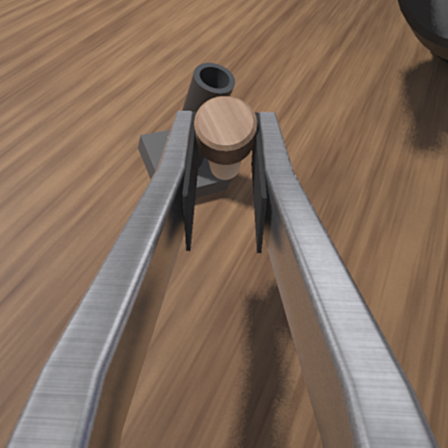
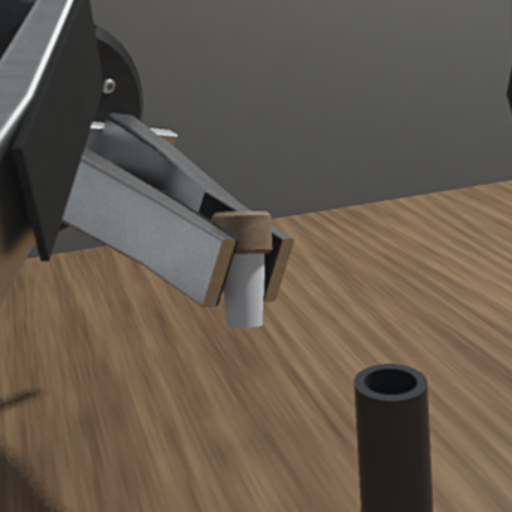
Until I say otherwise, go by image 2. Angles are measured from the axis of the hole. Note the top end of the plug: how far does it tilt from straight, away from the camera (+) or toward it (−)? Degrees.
20°
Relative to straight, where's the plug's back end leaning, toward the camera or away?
It's leaning away from the camera.
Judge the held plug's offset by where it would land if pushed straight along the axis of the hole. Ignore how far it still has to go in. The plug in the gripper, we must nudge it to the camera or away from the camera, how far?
To the camera, 26 mm.
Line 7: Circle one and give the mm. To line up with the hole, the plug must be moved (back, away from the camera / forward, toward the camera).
Forward, toward the camera, 26 mm
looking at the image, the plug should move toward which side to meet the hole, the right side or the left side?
the right side
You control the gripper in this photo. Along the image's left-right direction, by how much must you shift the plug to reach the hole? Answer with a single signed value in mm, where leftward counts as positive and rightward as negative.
-34 mm
